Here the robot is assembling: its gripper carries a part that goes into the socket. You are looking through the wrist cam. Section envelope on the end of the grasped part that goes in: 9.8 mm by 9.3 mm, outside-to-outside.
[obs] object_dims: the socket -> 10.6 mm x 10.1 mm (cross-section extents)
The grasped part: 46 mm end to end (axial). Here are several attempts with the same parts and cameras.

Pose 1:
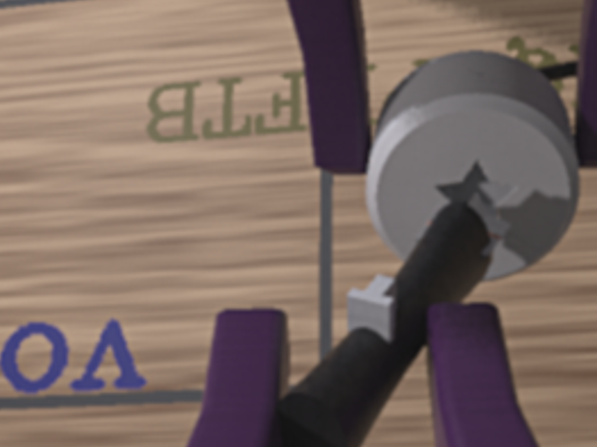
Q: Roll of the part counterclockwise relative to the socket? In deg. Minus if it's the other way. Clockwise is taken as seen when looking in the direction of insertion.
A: 0
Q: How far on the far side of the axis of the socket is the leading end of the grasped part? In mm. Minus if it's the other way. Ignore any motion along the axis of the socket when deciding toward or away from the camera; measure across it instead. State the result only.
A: 0.0
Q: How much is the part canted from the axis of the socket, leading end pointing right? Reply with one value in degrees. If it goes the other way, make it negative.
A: 21
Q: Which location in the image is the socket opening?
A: (475, 199)
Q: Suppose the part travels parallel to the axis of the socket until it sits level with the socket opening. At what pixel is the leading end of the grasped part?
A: (475, 198)
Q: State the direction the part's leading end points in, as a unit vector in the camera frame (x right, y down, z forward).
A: [0.45, -0.57, 0.69]

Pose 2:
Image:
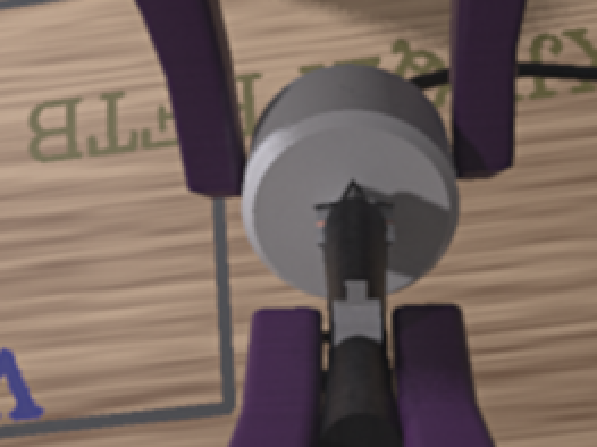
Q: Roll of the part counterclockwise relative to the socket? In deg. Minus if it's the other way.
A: 0
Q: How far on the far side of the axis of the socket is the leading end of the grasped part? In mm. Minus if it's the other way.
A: 0.0
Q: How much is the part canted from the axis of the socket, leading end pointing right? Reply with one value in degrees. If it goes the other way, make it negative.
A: 0
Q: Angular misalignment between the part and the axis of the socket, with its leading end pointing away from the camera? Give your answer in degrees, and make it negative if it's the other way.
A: 0
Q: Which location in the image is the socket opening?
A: (354, 217)
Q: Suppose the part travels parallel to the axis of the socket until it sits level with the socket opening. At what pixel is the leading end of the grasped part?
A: (354, 217)
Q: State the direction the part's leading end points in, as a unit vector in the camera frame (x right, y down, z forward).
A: [0.00, -0.64, 0.77]

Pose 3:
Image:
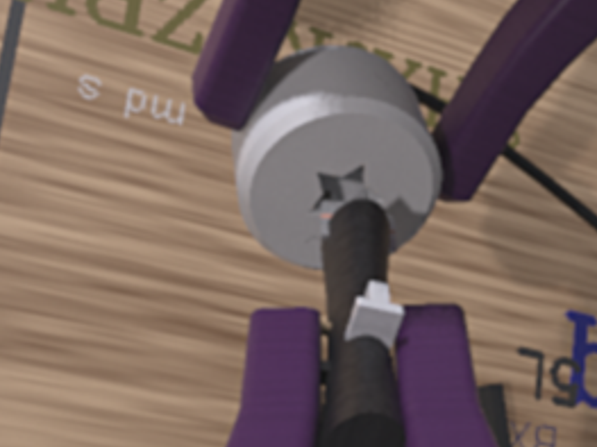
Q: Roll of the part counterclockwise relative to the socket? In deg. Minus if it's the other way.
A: 14
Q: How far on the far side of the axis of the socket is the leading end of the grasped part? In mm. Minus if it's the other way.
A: -2.9
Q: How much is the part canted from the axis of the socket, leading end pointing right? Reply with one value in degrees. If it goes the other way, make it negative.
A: 7
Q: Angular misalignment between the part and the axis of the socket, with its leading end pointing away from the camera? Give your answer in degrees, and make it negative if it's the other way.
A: 7
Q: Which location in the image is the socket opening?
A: (345, 196)
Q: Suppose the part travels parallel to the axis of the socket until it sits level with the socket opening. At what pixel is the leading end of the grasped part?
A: (344, 178)
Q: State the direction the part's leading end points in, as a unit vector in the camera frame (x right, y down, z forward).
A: [0.00, -0.64, 0.77]

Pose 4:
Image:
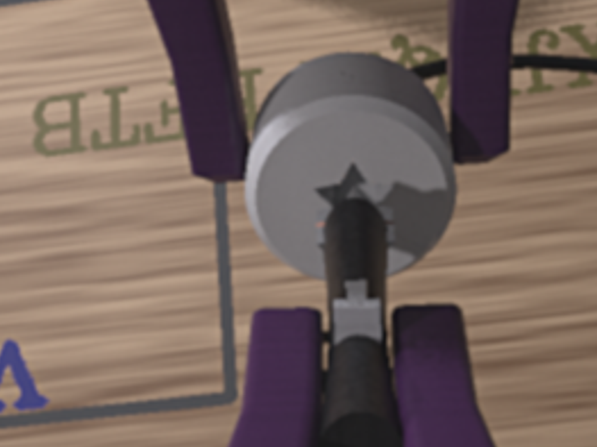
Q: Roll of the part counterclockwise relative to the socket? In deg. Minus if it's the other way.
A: 0
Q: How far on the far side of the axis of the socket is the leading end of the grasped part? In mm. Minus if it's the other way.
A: 0.0
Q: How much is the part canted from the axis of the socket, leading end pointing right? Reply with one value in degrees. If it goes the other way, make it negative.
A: 0
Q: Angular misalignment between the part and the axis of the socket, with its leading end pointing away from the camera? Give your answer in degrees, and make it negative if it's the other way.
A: 0
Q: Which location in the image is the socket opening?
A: (354, 200)
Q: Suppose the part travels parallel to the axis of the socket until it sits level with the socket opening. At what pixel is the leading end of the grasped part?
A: (354, 200)
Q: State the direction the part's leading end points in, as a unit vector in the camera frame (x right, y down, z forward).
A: [0.00, -0.64, 0.77]

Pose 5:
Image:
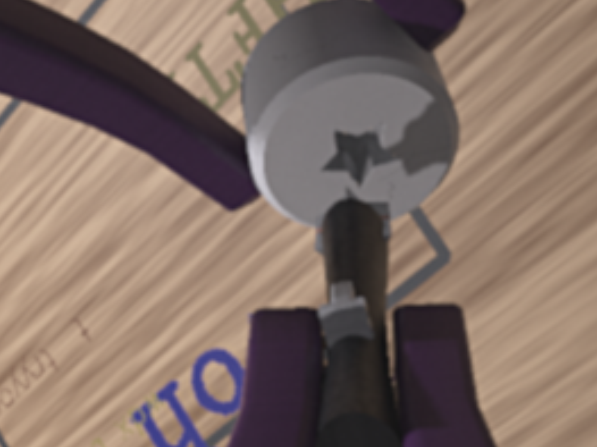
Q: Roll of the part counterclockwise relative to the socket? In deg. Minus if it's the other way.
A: -27
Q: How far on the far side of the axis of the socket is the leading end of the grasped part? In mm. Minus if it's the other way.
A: 2.5
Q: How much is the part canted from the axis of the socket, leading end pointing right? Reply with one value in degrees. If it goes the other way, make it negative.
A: 6
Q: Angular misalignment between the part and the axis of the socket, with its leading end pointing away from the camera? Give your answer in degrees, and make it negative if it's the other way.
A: 13
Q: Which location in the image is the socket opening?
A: (359, 154)
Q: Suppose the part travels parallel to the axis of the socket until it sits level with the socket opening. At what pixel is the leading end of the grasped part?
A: (343, 174)
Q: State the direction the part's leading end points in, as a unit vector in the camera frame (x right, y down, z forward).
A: [0.00, -0.64, 0.77]

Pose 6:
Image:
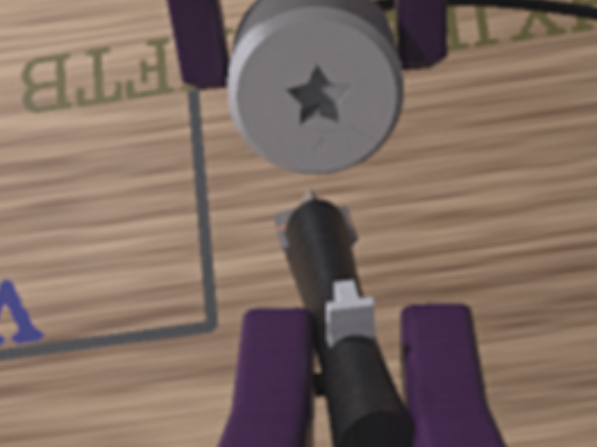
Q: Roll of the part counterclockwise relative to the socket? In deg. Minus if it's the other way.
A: 0
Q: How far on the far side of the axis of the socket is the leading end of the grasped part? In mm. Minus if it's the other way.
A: -1.0
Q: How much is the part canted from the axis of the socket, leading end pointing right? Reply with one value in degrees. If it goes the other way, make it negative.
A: -7
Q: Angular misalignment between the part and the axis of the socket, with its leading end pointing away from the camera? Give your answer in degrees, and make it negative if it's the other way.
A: 0
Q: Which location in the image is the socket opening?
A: (319, 98)
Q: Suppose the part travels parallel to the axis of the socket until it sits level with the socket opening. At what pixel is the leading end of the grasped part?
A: (306, 93)
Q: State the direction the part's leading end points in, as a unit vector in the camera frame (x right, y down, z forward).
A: [-0.16, -0.63, 0.76]

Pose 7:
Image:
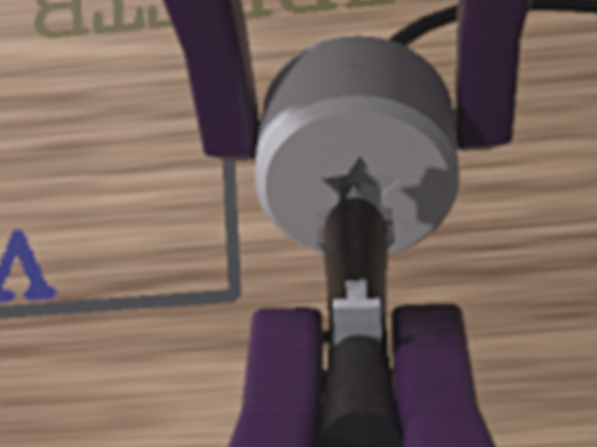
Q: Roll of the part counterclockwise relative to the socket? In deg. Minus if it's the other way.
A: 1
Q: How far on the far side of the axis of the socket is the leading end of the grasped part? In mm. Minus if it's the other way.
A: -3.3
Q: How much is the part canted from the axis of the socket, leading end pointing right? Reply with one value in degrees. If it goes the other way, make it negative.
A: -1
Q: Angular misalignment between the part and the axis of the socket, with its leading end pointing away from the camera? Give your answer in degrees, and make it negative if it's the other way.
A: 10
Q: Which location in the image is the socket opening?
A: (360, 189)
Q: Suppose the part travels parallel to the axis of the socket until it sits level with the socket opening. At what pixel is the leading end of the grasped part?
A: (355, 170)
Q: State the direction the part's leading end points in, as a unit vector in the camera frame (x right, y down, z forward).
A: [0.00, -0.64, 0.77]
